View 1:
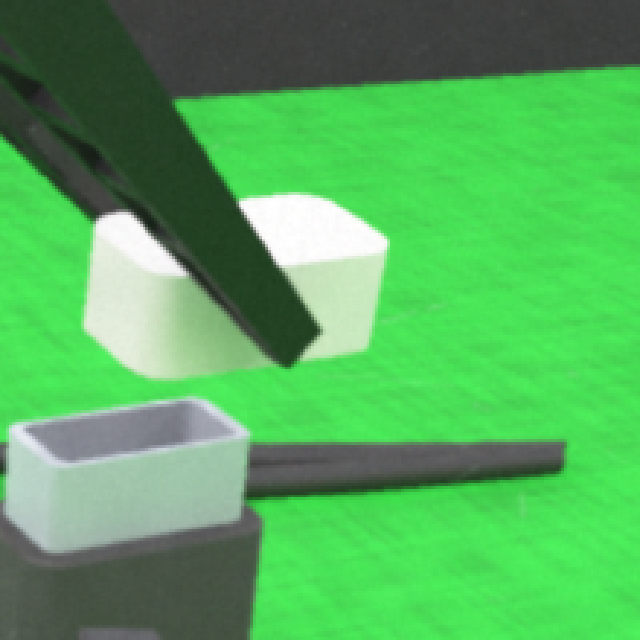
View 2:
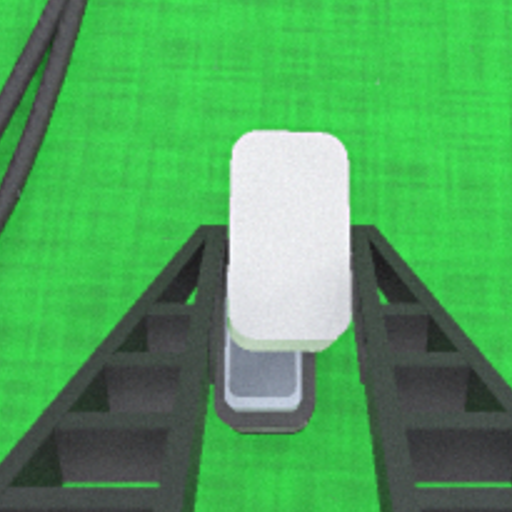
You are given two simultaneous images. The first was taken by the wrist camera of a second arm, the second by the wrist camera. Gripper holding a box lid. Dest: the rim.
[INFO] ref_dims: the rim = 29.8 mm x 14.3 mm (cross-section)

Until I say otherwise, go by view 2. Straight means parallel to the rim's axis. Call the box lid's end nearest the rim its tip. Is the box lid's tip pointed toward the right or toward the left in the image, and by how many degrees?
Toward the left, 5°
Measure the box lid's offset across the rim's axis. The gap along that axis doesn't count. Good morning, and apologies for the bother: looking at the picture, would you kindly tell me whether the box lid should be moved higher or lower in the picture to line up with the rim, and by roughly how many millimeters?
Lower, by 11 mm
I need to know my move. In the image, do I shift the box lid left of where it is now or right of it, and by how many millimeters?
Left of it, 4 mm
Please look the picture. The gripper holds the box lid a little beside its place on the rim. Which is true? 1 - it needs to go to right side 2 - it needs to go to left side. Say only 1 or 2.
2
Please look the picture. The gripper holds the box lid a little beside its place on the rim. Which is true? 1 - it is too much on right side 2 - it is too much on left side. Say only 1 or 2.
1
